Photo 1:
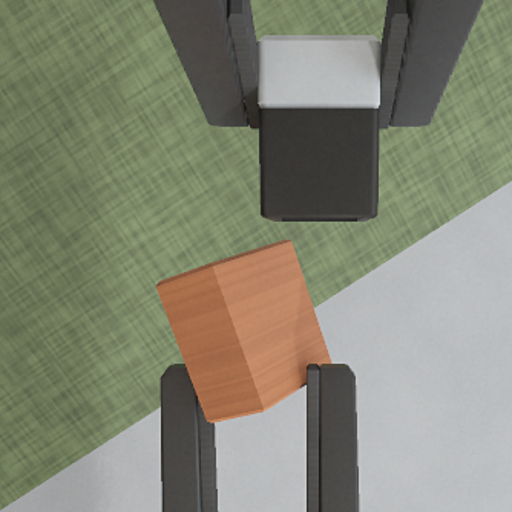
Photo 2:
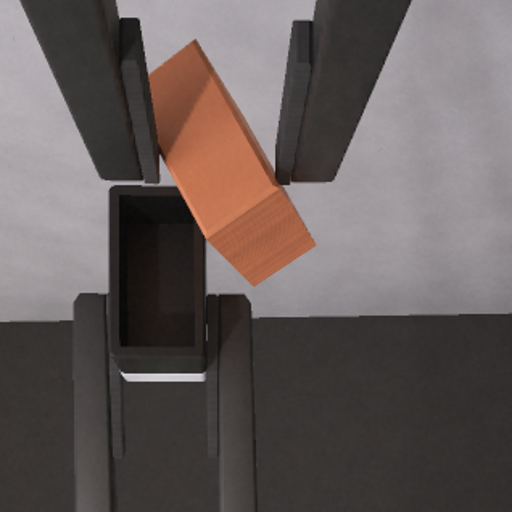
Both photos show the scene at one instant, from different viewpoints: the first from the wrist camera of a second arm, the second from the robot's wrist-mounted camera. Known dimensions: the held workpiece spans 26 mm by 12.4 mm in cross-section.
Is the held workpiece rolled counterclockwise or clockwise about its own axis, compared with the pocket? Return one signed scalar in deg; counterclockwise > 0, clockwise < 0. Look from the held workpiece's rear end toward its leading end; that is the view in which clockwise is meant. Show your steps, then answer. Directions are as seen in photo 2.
Across its leading end, its midline runs from (223, 222) to (278, 184)
Matched to the pocket, that would run from (219, 207) to (281, 200)
So it's rolled about 29° counterclockwise
Answer: 29

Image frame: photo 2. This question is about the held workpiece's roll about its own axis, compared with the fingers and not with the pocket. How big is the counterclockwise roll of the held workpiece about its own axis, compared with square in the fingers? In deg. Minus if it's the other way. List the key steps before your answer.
Across its leading end, its midline runs from (223, 222) to (278, 184)
Square in the fingers, that would run from (219, 207) to (281, 200)
So it's rolled about 29° counterclockwise
Answer: 29

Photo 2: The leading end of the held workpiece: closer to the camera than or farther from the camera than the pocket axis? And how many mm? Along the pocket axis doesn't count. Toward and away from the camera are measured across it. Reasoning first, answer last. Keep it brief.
Photo 2: leading end at (250, 203), pocket at (156, 271)
Photo 1: leading end at (225, 259), pocket at (319, 219)
Let g be the gap along the axis, d the offset away from photo 2's camera, and s the offset to the right in photo 2
s ≈ 17.0 mm
In photo 2 it looks 7.3 mm out along the axis: 0.31 g + 0.94 d - 0.16 s = 7.3
In photo 1 it looks 6.6 mm out along the axis: 1.0 g + 0.02 d = 6.6
Solving: g = 6.4 mm, d = 8.5 mm
Answer: farther, 8.5 mm

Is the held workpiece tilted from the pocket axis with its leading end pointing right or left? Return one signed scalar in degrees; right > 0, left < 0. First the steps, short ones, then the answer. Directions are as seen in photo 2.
Leading end at (250, 203)
20 mm back along its center line: (212, 153)
If it were straight, that would be at (255, 150)
The difference has a component of 42.6 px left
At about 6.75 px/mm, that's 42.6 / 6.75 = 6.3 mm
Its rear end leans asin(6.3 / 20) = 18° that way, so its leading end points right
Answer: 18

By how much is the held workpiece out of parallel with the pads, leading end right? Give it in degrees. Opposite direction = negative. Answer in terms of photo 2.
18

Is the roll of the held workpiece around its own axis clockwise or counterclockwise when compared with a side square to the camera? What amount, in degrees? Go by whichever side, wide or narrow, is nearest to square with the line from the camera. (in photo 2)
clockwise, 8 degrees
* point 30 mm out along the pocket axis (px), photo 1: (319, 401)
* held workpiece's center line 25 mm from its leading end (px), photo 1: (272, 392)
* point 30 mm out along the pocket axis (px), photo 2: (141, 205)
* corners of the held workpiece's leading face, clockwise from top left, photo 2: (190, 163), (244, 125), (312, 245), (256, 282)
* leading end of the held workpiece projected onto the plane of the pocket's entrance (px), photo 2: (249, 218)
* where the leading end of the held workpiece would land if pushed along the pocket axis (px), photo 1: (224, 220)
